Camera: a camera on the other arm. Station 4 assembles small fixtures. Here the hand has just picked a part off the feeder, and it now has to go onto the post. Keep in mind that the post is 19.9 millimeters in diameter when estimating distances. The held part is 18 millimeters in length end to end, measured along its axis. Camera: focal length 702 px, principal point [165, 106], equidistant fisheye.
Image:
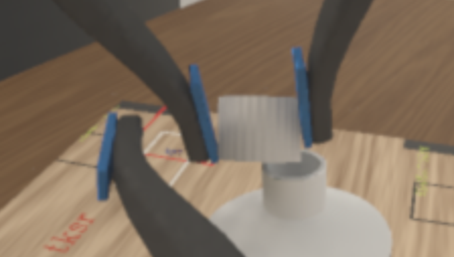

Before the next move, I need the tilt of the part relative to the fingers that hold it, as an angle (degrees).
51°
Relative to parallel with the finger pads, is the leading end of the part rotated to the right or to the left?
left
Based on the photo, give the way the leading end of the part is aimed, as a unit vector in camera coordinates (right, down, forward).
[-0.02, 1.00, -0.02]
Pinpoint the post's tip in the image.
[294, 163]
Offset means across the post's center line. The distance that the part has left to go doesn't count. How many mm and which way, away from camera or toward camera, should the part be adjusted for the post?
6.7 mm away from the camera.
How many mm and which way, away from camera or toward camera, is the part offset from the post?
6.7 mm toward the camera.
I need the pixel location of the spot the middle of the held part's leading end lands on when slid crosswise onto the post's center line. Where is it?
[293, 147]
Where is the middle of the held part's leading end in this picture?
[258, 160]
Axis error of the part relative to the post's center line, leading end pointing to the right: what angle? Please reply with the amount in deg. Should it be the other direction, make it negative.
-4
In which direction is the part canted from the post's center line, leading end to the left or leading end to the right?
left
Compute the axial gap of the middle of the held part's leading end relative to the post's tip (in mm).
5.5 mm
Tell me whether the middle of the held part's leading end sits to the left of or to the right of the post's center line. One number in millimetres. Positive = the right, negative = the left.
-10.4
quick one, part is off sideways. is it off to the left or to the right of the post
to the left
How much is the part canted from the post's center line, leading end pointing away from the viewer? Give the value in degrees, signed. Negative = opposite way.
-26
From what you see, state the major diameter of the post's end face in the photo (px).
65 px
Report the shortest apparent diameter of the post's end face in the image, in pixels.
32 px
